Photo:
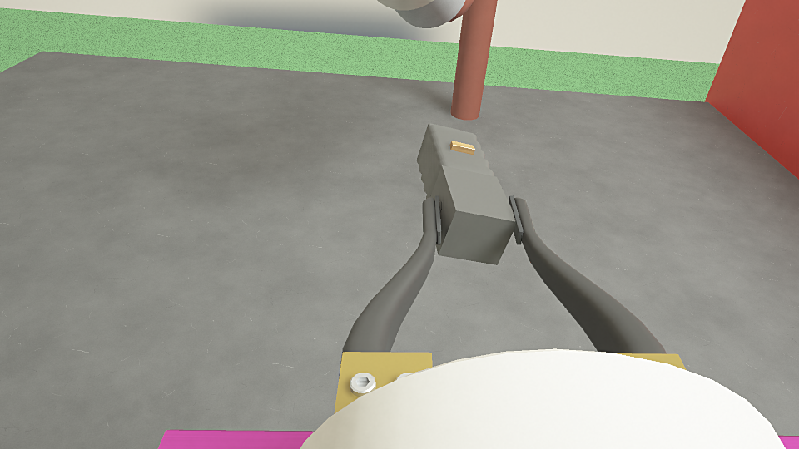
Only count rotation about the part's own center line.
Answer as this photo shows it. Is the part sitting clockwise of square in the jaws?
yes

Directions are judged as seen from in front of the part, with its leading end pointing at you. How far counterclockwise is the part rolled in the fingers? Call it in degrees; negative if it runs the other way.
+17

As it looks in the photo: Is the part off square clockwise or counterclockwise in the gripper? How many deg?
17° clockwise
